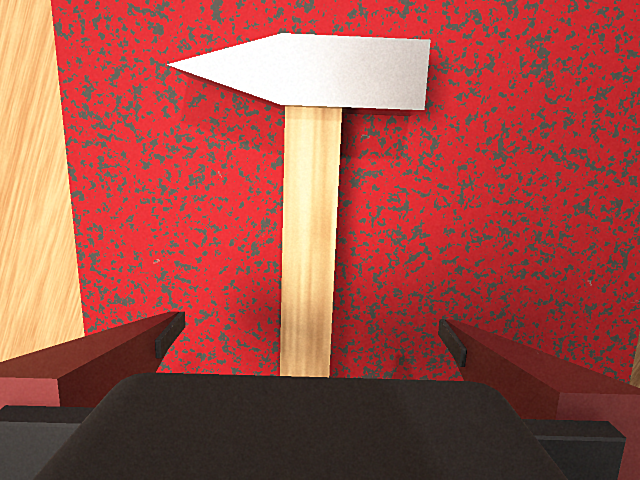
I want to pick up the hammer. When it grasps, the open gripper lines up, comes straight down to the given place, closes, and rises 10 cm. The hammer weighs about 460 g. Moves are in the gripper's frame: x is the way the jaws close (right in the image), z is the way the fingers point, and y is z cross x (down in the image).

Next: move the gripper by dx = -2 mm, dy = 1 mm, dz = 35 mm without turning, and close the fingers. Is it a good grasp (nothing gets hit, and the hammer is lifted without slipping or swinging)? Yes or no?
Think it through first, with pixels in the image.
Open fingertips: [204, 292] and [411, 298]
Their height above the table: 12 mm
Way in: clear.
The fingers overlap it by 7 mm from their tips.
Width at the pads: 22 mm
Once gripped, the pads press on it head-on.
Weight: about 460 g
Center of mass: [321, 104], 86 mm horizontally from the middle of where it's gripped
That's more twist than the pads can resist.
Answer: No

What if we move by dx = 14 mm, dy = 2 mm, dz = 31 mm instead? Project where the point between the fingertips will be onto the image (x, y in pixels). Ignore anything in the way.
[343, 299]

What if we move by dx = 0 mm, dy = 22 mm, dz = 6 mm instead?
[311, 366]
